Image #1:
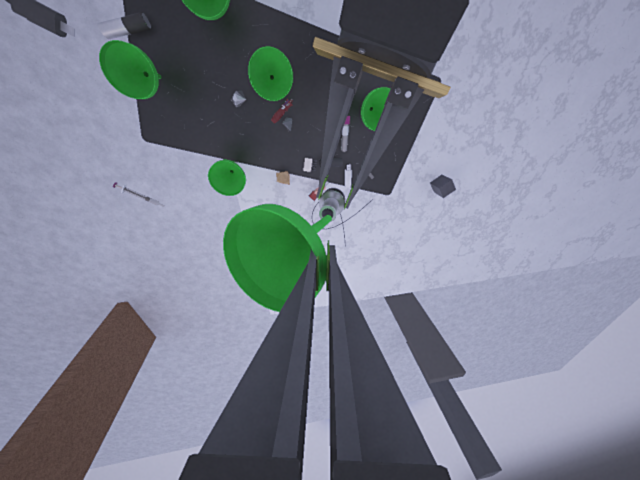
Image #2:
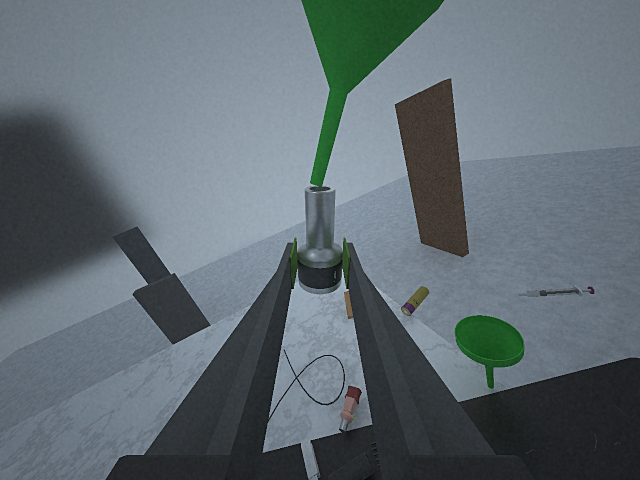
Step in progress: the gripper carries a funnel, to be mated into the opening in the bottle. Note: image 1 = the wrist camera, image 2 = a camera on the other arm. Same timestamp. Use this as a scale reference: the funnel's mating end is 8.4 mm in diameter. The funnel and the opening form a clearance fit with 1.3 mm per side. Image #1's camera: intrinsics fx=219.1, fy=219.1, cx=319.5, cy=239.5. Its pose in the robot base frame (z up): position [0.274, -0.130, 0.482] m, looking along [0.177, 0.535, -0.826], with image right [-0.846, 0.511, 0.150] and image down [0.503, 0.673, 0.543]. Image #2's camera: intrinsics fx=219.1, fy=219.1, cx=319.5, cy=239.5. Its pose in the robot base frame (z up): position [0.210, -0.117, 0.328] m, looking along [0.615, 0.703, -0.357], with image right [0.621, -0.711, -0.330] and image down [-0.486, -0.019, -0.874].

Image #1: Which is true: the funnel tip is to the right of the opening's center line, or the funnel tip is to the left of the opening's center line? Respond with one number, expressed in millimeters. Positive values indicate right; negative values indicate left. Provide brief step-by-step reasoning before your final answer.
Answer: Tip at [328, 218], opening at [327, 214]
Gap along the axis ≈ 1.4 mm
Pushed straight in, it lands at [328, 218]
Its miss has a component of 2.4 px right
Scale that way ≈ 1.12 px/mm
Offset = 2.4 / 1.12 = 2.1 mm
Answer: 2.1
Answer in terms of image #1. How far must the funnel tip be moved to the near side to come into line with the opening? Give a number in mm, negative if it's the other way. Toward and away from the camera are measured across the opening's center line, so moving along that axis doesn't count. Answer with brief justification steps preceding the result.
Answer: Image #1: tip at [328, 218], opening at [327, 214]
Image #2: tip at [316, 184], opening at [320, 188]
Let g be the gap along the axis, d the offset away from image #1's camera, and s the offset to the right in image #1
s ≈ 2.1 mm
In image #1 it looks 3.4 mm out along the axis: 0.3 g + 0.95 d - 0.02 s = 3.4
In image #2 it looks 2.1 mm out along the axis: 0.97 g + 0.23 d = 2.1
Solving: g = 1.4 mm, d = 3.2 mm
Answer: 3.2
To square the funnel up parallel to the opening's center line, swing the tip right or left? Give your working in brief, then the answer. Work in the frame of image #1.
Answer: Tip at [328, 218]
50 mm back along its center line: [302, 238]
If it were straight, that would be at [320, 241]
The difference has a component of 18.0 px left
At about 1.46 px/mm, that's 18.0 / 1.46 = 12.3 mm
Its tail end leans asin(12.3 / 50) = 14° that way, so its tip points right
Answer: left
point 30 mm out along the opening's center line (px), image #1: [323, 225]
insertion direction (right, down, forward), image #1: [0.15, -0.39, 0.91]
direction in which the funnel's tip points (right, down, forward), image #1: [0.40, -0.36, 0.84]
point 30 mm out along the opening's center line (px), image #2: [320, 122]
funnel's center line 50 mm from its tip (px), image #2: [343, 71]
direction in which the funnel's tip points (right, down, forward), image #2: [-0.25, 0.90, 0.36]
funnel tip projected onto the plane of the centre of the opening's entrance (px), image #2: [316, 187]
